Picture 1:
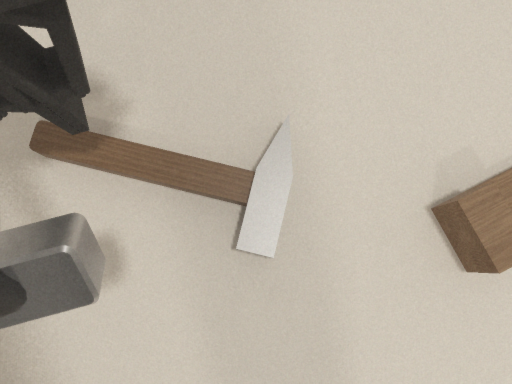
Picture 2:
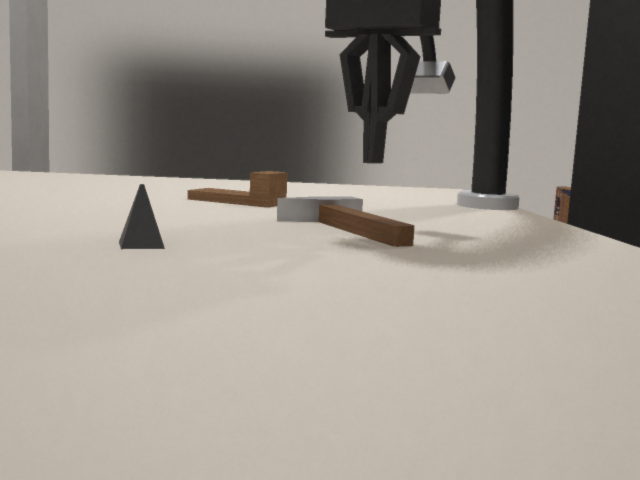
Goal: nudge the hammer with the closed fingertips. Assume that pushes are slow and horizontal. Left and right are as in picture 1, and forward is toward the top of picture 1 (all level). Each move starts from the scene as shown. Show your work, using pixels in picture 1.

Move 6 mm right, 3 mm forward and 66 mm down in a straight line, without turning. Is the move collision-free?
Path of the gripper's tip: [76, 114] to [121, 141]
Height above the table: 74 mm to 8 mm
After 55 mm, a finger hits the hammer at [112, 153].
Answer: No.

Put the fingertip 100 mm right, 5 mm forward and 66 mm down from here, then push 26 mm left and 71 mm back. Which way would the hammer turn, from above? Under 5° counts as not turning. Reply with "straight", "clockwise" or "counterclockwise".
Center of mass: [256, 194]
Path: [247, 138] to [210, 233]
Looking along the push, its line passes 21 mm right of the center of mass.
Pushing on the right turns it counterclockwise.
Answer: counterclockwise

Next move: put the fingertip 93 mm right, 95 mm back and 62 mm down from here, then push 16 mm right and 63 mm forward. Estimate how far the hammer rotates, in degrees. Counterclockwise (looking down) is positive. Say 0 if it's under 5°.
Center of mass: [256, 194]
Path: [236, 275] to [259, 186]
The line of the push goes through the center of mass.
That leaves almost no lever to turn it.
Answer: 0
